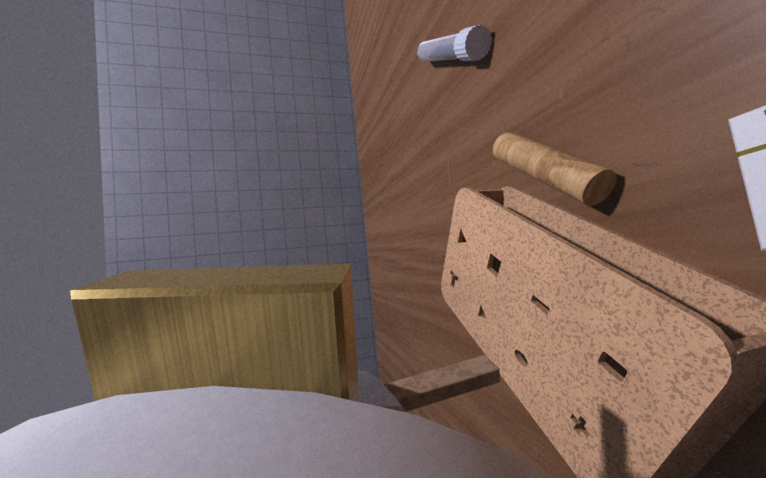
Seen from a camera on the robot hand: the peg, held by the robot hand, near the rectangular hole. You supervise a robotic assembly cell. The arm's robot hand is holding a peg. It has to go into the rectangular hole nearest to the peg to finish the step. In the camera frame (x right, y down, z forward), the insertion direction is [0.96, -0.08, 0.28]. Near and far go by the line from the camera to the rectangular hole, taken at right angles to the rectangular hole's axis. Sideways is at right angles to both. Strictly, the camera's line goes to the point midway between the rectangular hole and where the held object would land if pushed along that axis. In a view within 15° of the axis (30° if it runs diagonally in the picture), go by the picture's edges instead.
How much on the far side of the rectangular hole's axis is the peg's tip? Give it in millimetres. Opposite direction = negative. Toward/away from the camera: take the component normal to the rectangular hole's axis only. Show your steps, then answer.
Tip at [492, 367], rectangular hole at [611, 366]
Gap along the axis ≈ 39.2 mm
Pushed straight in, it lands at [599, 343]
Its miss has a component of 0.3 px farther from the camera
Scale that way ≈ 2.69 px/mm
Offset = 0.3 / 2.69 = 0.1 mm
Answer: 0.1

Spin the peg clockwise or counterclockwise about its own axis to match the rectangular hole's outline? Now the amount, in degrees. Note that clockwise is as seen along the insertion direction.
Clockwise, 17°

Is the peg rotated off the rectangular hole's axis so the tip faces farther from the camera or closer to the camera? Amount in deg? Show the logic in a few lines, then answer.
If it were straight, the peg would be seen about 59° from end-on
It's seen about 66° from end-on
Its tail end leans 66 - 59 = 7° farther from the camera, so its tip points closer to the camera
Answer: Closer, 7°

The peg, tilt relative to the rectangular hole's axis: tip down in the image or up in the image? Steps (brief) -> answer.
Tip at [492, 367]
20 mm back along its center line: [426, 388]
If it were straight, that would be at [427, 382]
The difference has a component of 4.6 px down in the image
At about 4.24 px/mm, that's 4.6 / 4.24 = 1.1 mm
Its tail end leans asin(1.1 / 20) = 3° that way, so its tip points up in the image
Answer: Up

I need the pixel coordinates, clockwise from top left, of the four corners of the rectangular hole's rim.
[603, 350], [628, 371], [621, 383], [597, 361]

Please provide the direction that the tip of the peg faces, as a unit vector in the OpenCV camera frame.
[0.96, -0.18, 0.20]

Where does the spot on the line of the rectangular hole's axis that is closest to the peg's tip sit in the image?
[502, 394]
